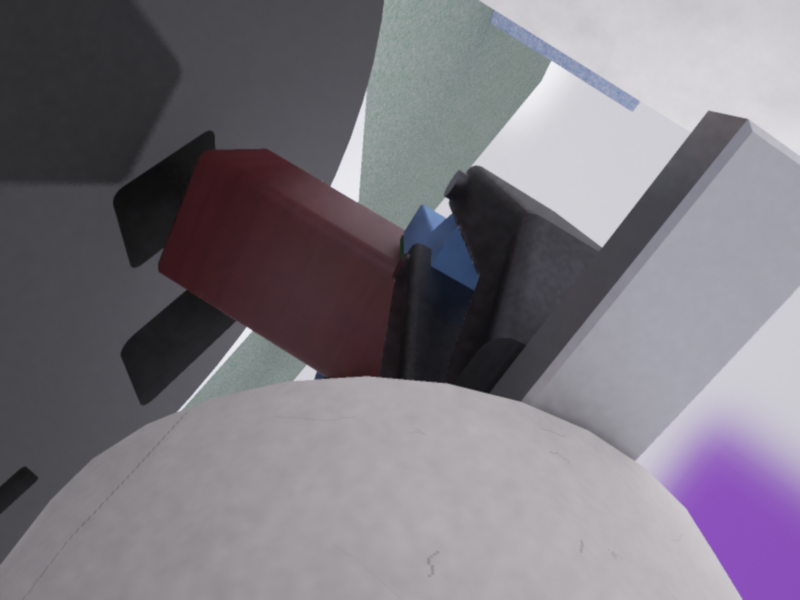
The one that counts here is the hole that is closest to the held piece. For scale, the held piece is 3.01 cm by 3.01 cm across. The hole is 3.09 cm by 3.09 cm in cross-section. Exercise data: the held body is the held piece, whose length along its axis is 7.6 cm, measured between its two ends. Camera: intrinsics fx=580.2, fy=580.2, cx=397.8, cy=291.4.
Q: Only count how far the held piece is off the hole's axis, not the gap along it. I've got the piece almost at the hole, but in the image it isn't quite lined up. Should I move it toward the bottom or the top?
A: bottom
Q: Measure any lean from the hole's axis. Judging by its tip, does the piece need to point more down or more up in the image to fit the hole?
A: up
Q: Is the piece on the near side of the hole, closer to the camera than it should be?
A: Yes
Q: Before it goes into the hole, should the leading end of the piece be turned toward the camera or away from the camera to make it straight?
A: away
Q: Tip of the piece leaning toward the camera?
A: Yes
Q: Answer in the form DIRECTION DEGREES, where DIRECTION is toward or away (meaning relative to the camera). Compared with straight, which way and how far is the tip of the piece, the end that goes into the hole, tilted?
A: toward 2
